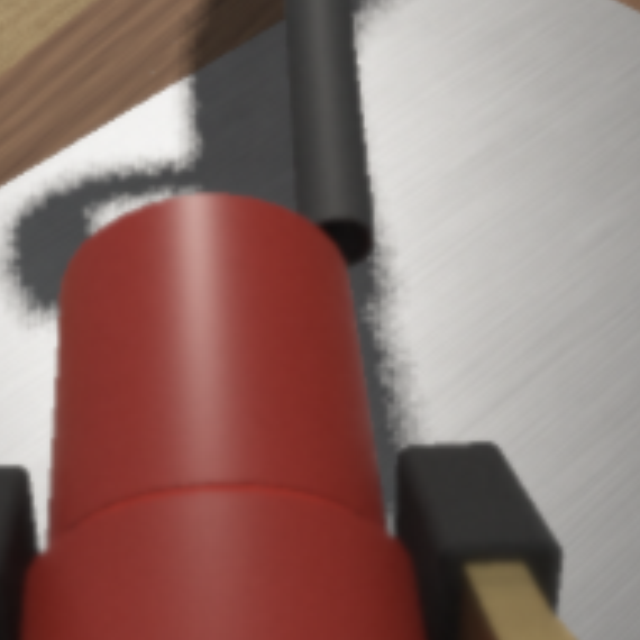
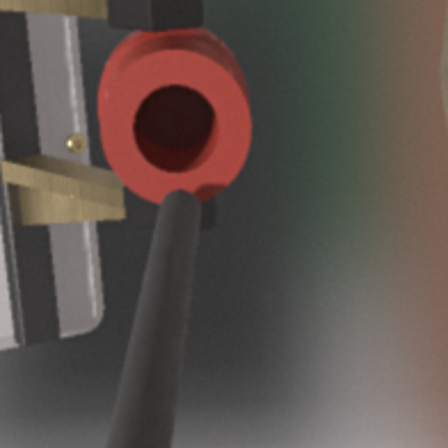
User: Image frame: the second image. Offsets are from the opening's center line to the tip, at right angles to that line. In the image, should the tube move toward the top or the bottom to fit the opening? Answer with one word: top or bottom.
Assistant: top
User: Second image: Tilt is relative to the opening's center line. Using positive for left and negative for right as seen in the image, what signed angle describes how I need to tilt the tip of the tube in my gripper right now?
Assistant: 3°
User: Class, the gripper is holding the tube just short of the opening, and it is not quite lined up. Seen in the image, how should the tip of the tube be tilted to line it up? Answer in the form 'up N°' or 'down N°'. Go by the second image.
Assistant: down 2°
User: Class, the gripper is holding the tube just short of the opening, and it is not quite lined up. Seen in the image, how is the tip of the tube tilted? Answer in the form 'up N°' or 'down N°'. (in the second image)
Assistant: up 2°
